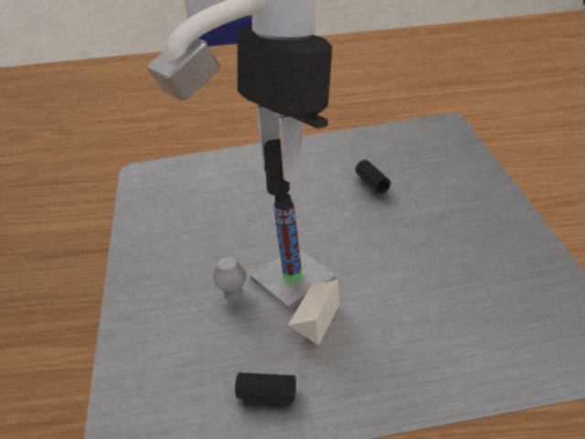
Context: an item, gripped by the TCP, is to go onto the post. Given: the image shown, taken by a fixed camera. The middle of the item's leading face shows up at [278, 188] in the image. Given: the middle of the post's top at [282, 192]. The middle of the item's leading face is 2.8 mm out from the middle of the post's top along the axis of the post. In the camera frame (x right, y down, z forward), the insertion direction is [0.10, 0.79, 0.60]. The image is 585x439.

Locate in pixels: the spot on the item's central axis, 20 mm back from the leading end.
[277, 169]
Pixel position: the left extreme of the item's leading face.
[266, 189]
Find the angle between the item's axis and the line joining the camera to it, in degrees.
51
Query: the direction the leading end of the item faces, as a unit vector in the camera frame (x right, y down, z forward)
[0.03, 0.74, 0.67]
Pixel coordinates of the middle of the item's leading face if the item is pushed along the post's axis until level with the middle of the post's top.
[278, 191]
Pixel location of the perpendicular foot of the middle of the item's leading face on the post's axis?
[281, 189]
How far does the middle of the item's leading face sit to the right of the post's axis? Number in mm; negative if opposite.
-2.7
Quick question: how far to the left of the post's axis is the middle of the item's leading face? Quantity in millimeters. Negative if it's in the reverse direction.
2.7
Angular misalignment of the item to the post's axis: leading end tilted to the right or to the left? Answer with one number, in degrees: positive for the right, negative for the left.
-4
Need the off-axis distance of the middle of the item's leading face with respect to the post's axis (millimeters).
3.3
